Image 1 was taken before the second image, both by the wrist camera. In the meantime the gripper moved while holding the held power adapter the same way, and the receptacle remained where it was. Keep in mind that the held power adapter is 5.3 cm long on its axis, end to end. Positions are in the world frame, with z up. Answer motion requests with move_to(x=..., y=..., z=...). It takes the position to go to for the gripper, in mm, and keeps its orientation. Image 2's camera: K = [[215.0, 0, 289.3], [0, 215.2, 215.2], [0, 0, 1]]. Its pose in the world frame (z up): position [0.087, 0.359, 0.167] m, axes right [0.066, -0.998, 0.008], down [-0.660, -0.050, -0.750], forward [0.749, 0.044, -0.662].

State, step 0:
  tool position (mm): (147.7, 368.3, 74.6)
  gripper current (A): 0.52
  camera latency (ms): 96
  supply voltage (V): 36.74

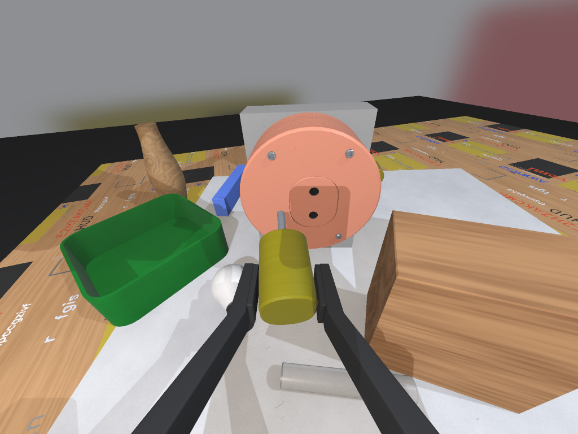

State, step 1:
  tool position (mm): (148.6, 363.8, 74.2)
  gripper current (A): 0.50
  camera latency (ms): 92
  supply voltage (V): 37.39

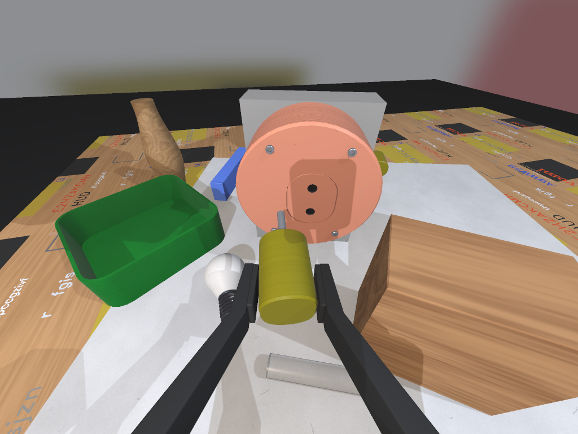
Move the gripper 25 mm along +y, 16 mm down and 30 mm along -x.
move_to(x=118.6, y=388.8, z=58.2)

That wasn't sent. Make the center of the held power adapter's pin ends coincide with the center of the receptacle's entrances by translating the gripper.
move_to(x=166.1, y=345.5, z=79.4)
